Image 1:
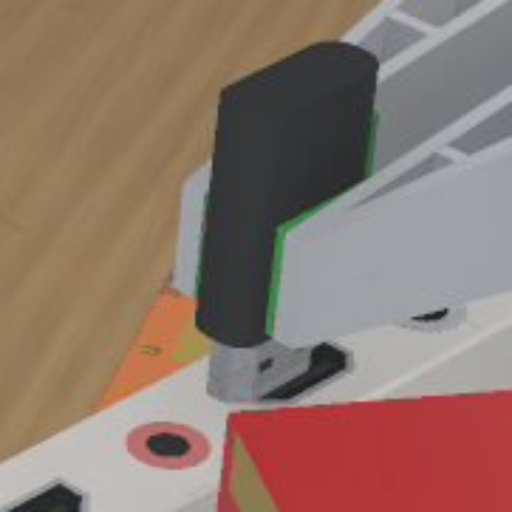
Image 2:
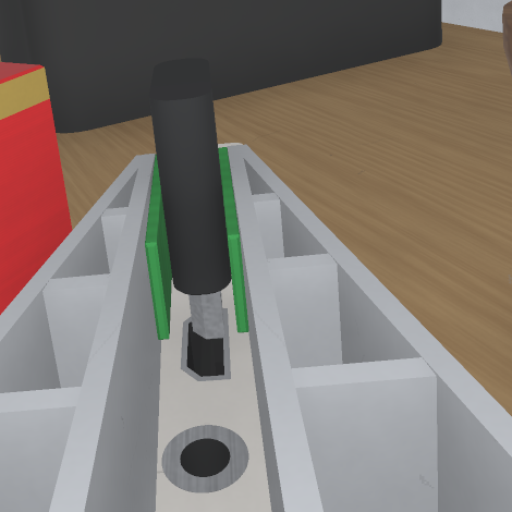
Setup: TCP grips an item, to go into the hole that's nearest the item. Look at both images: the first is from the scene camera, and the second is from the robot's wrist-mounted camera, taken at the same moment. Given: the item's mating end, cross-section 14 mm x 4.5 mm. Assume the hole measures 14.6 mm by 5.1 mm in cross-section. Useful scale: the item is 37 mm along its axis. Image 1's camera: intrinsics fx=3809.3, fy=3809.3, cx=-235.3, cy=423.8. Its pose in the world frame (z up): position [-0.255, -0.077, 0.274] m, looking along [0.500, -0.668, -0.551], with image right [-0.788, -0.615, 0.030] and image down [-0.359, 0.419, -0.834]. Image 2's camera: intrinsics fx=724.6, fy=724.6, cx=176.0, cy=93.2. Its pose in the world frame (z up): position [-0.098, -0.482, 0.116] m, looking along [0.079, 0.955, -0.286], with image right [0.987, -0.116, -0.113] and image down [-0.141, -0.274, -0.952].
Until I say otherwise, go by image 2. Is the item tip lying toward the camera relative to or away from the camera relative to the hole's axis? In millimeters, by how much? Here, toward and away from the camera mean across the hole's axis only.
Away, 5.5 mm
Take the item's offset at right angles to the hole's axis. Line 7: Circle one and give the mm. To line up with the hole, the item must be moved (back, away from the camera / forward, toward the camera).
Forward, toward the camera, 5.5 mm
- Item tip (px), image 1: (263, 379)
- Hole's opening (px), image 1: (298, 374)
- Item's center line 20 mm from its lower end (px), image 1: (283, 220)
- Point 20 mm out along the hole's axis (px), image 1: (319, 216)
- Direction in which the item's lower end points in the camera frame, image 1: [-0.03, 0.83, 0.55]
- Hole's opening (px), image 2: (205, 342)
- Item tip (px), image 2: (207, 311)
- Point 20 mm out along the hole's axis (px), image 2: (190, 217)
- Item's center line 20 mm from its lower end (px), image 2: (193, 190)
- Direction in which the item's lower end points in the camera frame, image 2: [0.11, 0.95, 0.29]
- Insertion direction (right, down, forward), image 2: [0.11, 0.95, 0.29]
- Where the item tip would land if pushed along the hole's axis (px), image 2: (208, 319)
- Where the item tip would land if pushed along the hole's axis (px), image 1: (262, 390)
